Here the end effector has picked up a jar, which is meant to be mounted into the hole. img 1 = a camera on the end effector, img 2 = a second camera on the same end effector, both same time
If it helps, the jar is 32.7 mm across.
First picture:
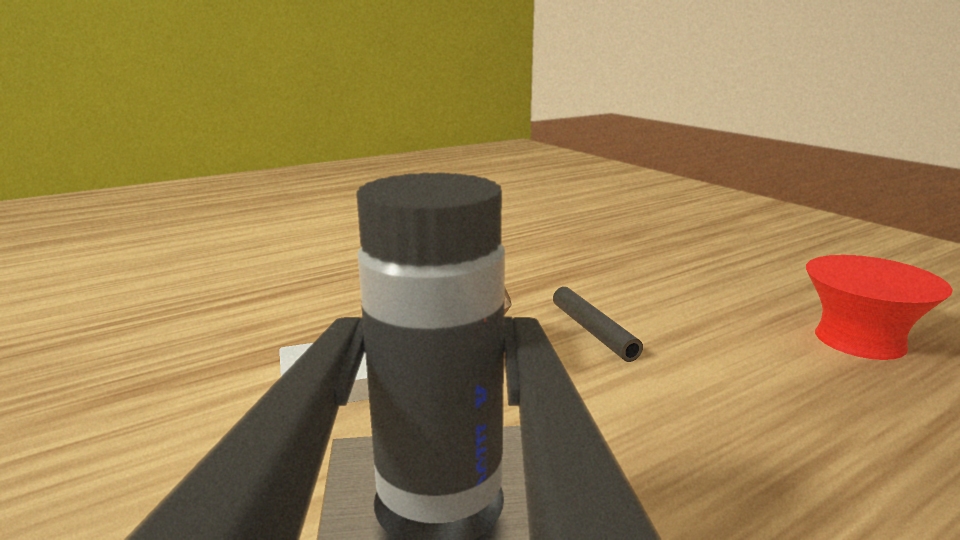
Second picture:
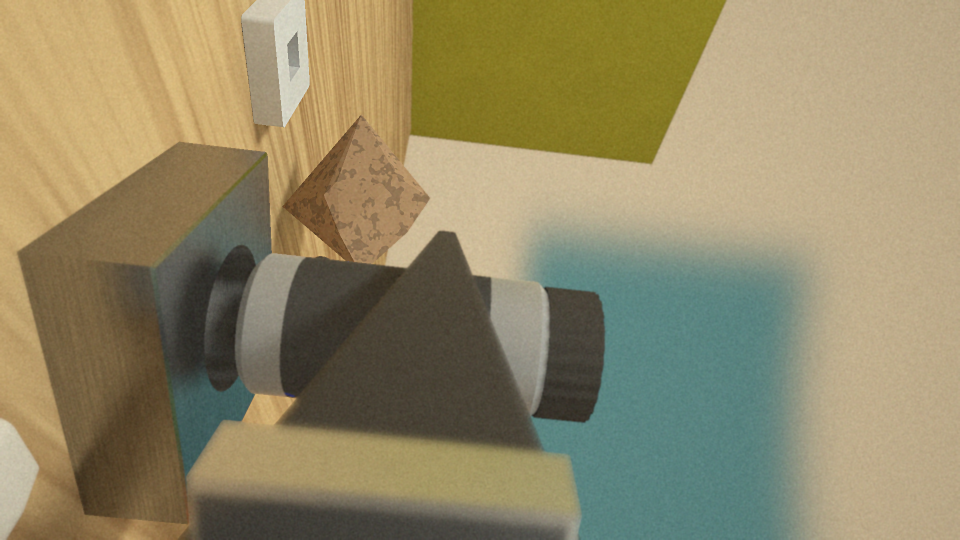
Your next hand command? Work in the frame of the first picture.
It's lined up and straight, so push it straight in.

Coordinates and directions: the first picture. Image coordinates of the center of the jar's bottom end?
[439, 482]

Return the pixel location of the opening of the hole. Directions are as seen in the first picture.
[439, 497]

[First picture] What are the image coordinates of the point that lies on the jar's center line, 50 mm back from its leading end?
[433, 308]

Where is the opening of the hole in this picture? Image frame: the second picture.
[234, 317]

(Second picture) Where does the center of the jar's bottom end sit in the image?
[257, 321]

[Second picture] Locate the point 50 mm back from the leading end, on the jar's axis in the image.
[470, 344]

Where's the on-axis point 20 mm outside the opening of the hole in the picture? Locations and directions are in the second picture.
[320, 326]

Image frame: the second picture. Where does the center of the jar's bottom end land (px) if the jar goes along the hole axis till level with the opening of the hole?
[233, 319]

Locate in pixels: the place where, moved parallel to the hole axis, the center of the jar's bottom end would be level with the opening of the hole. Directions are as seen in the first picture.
[440, 499]
